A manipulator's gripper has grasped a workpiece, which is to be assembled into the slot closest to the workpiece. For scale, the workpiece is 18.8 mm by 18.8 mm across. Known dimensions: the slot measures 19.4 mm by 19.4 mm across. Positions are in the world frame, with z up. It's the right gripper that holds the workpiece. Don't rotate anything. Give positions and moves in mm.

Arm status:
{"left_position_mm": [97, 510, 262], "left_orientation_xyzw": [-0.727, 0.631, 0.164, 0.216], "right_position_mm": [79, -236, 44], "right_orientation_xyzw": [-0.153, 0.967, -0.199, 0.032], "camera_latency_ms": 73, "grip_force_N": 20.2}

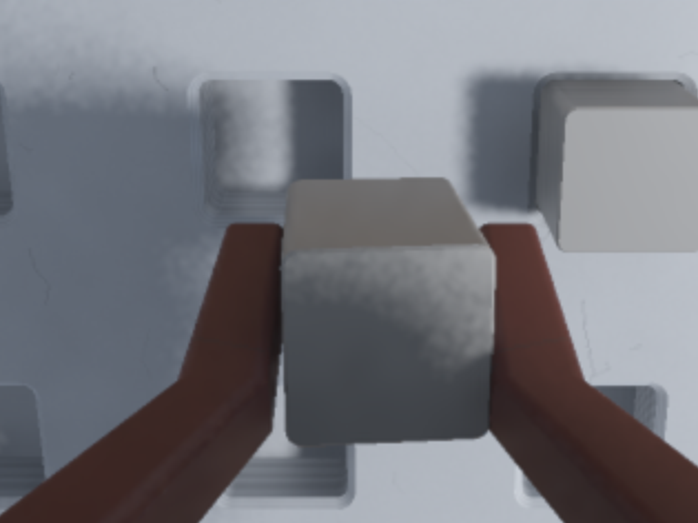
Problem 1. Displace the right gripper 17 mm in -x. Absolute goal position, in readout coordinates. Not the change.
[62, -236, 44]
